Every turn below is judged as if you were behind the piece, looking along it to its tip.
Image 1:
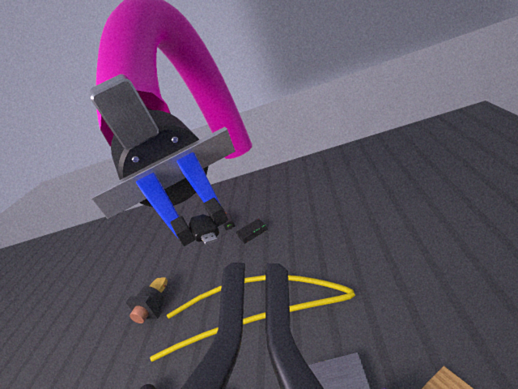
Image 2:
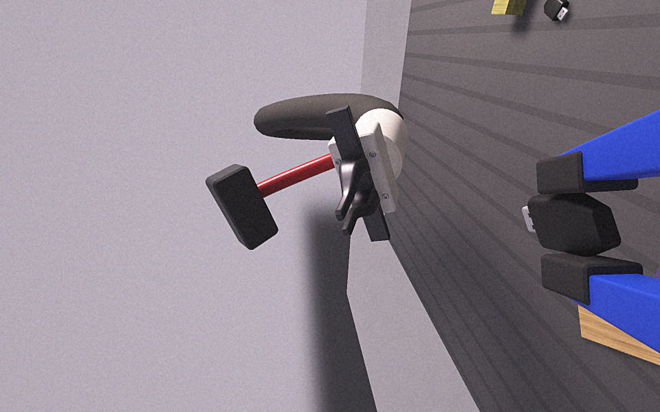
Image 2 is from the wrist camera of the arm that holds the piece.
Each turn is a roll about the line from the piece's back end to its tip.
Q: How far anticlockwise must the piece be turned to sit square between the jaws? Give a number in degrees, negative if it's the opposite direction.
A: -16
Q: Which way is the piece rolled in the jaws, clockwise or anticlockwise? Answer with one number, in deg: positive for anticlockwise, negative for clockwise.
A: 16
